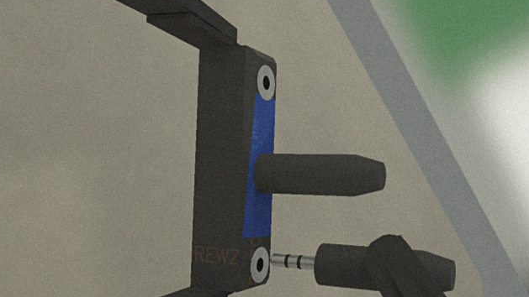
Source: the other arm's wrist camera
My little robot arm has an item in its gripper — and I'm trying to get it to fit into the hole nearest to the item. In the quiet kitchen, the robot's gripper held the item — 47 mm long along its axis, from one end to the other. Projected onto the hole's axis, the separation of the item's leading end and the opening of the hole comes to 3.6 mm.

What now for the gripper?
Move the item 1.6 mm down in the image. Then slide it straight in.
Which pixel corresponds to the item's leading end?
(272, 259)
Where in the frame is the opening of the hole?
(259, 264)
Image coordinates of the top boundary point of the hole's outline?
(260, 257)
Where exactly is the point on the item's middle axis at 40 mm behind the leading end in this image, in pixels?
(424, 273)
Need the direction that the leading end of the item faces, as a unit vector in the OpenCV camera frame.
[-0.93, -0.02, 0.36]
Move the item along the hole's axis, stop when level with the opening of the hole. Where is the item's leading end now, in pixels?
(260, 258)
